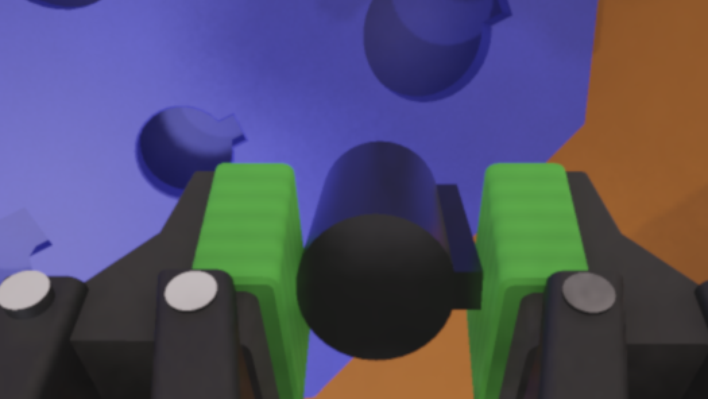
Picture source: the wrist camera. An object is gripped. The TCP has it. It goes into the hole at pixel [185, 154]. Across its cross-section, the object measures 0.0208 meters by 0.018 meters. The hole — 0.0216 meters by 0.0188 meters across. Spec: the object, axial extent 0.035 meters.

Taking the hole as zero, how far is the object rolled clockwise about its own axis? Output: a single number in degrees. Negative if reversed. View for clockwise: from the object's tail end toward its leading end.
24

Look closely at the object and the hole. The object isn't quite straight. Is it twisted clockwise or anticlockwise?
clockwise

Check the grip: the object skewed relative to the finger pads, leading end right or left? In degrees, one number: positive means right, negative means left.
0

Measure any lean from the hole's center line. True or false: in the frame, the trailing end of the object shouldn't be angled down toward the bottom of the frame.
False

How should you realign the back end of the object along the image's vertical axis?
Tilt it down

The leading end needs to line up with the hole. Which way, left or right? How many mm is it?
left, 32.2 mm

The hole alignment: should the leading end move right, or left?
left

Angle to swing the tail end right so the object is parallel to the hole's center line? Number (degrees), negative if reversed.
11

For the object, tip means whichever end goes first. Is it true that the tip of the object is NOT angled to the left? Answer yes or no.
yes

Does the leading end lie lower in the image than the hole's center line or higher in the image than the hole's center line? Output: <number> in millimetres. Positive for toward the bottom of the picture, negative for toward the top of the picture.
-2.7

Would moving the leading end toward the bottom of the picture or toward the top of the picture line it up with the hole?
down

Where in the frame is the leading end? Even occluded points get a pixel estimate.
[379, 198]

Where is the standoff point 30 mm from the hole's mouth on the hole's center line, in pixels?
[174, 202]

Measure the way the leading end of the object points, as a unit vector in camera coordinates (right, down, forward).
[0.02, -0.41, 0.91]

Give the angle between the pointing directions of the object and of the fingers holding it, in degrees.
25°

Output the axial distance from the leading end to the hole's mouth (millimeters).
41.6 mm

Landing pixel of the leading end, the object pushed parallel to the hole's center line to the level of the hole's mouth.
[343, 134]

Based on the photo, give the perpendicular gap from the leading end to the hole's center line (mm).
32.3 mm
